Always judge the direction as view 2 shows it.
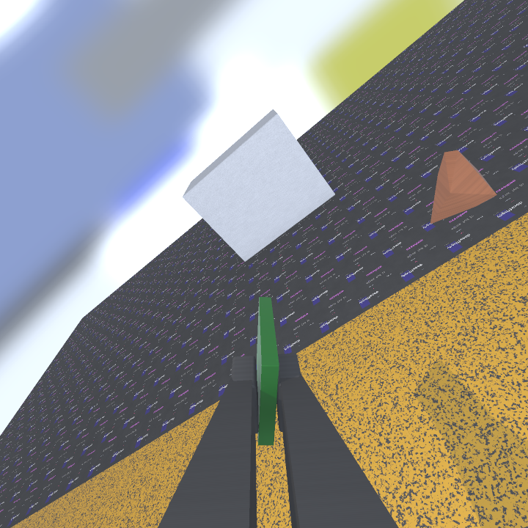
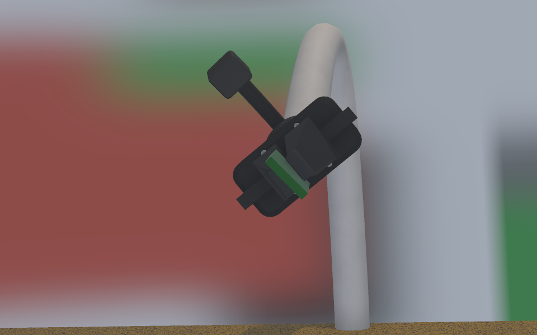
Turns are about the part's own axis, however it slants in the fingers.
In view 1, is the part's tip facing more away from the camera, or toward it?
Away
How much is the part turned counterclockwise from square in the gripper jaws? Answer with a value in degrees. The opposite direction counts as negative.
5
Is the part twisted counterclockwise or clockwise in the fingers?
Counterclockwise
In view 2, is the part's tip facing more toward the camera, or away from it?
Toward
